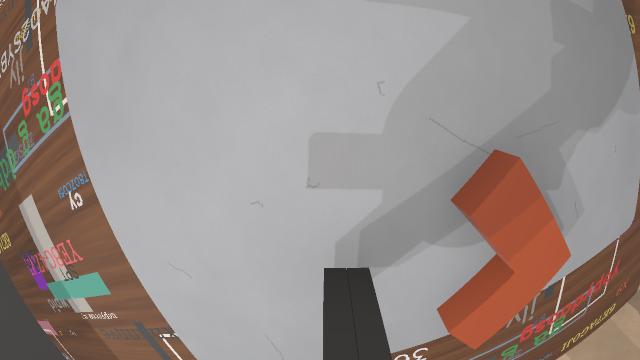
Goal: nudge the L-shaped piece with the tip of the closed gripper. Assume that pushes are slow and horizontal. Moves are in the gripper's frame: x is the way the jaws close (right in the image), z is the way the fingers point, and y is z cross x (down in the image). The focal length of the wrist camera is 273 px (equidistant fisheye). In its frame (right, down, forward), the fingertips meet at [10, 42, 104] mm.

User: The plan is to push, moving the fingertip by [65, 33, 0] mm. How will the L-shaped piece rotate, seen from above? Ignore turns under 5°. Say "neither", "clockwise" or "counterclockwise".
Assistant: counterclockwise

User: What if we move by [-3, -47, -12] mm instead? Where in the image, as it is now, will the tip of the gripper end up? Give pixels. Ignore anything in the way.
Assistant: [346, 178]

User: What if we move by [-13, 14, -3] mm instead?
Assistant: [311, 313]
